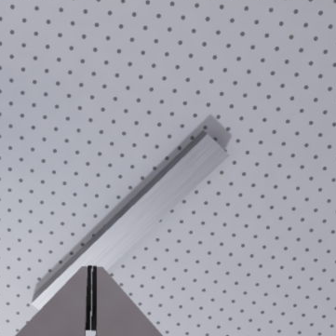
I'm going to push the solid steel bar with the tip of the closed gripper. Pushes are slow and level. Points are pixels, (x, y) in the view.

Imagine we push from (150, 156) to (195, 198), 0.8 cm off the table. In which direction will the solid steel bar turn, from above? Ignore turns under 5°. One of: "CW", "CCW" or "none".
CW
